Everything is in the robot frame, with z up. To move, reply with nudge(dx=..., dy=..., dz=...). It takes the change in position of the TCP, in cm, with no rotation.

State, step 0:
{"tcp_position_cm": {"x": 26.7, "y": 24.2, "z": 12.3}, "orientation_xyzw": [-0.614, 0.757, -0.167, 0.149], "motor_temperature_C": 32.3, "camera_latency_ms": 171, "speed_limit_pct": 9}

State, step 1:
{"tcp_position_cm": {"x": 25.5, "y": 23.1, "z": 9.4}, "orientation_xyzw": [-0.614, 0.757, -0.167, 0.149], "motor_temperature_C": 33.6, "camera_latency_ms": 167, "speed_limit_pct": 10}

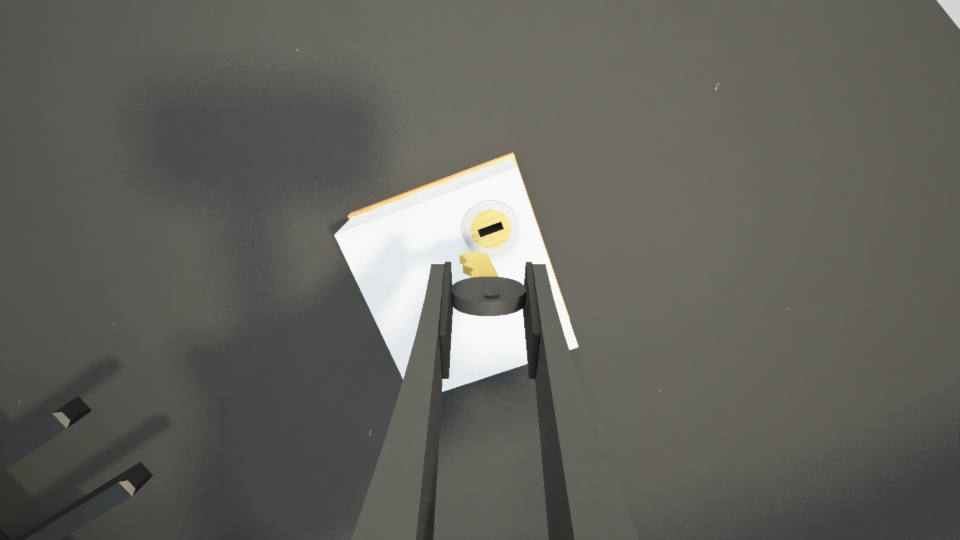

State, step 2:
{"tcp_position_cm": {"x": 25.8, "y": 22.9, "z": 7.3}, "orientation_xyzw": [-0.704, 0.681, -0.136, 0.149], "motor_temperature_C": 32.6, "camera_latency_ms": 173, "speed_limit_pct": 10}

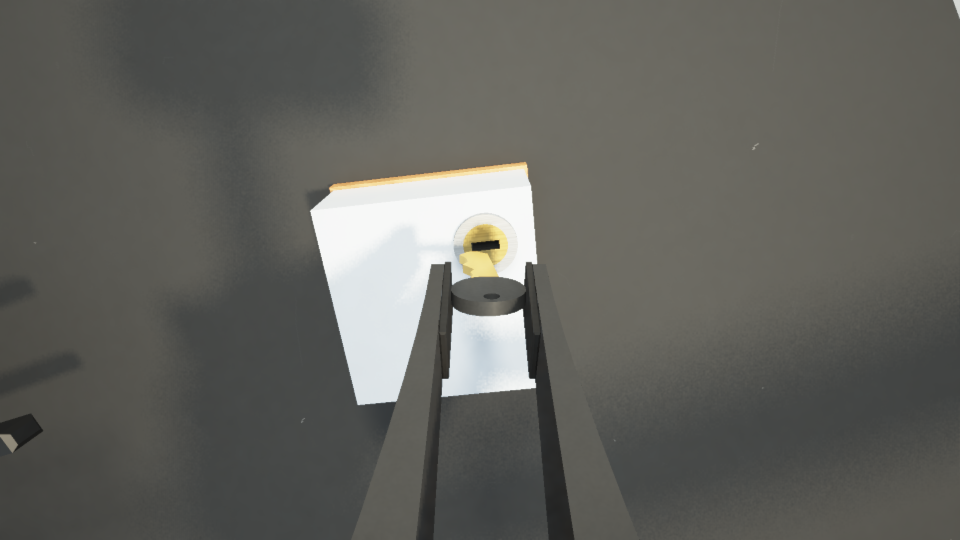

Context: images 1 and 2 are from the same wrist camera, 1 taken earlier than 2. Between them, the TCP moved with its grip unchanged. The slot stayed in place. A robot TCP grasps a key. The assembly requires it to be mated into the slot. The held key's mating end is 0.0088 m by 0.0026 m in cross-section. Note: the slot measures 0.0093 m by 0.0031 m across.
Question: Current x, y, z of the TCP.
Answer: {"x": 25.8, "y": 22.9, "z": 7.3}
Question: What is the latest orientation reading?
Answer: [-0.704, 0.681, -0.136, 0.149]
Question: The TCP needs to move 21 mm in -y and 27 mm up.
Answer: nudge(dx=0.0, dy=-2.1, dz=2.7)
